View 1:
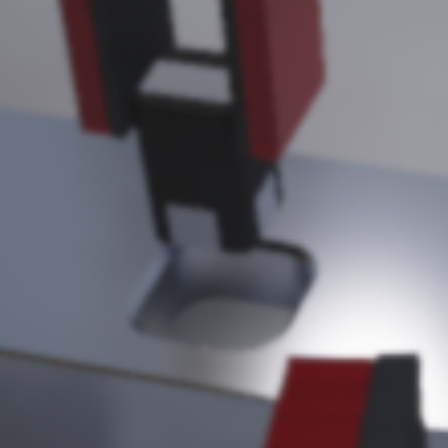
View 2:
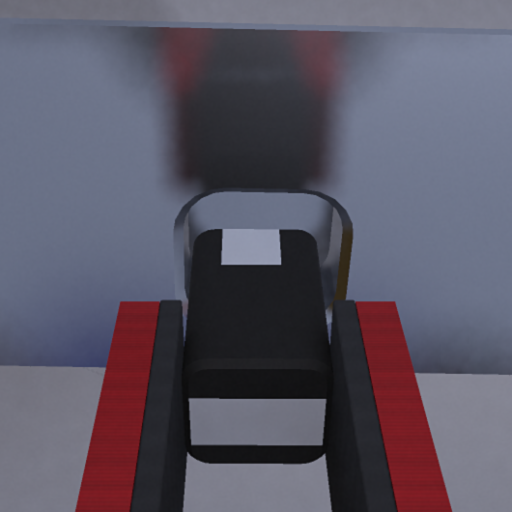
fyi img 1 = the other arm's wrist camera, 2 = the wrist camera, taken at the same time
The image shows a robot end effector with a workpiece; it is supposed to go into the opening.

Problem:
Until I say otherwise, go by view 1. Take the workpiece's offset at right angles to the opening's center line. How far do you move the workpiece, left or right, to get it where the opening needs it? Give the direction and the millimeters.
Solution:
0.9 mm left
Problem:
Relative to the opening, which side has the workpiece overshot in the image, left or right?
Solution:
Right
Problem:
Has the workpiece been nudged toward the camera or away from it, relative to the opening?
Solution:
Away from it
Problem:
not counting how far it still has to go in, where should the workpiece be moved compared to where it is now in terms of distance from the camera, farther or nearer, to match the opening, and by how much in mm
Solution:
nearer, 4.4 mm
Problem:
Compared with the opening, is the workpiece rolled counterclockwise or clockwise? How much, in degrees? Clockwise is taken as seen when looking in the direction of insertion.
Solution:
1 degree counterclockwise
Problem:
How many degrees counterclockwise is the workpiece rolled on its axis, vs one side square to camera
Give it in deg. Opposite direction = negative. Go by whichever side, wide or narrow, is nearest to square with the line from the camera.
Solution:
-26
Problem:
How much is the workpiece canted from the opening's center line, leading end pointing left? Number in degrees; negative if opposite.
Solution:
-1
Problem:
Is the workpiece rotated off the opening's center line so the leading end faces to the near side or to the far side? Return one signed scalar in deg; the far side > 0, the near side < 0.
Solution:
1
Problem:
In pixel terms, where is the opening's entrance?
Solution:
[223, 288]
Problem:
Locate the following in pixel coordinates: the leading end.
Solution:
[220, 218]
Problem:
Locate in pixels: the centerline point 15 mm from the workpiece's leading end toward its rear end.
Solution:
[207, 131]
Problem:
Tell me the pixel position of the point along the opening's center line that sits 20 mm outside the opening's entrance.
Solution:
[207, 173]
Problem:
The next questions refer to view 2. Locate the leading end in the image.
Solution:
[254, 276]
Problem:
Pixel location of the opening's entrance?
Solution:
[261, 265]
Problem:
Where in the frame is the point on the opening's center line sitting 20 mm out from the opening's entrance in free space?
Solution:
[265, 365]
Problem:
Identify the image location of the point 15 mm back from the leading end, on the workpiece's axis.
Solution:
[256, 360]
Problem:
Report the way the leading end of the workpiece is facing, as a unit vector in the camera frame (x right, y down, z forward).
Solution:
[0.00, -0.57, 0.82]
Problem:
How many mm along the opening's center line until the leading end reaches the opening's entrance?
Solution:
8.7 mm
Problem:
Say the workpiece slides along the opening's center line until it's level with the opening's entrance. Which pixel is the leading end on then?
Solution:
[254, 237]
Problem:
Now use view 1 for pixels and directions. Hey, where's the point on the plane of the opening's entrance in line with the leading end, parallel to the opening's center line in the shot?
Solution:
[227, 267]
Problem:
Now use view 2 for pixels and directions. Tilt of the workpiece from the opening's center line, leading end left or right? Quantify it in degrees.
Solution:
0 degrees
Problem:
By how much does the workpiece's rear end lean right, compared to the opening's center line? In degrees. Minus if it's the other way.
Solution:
0
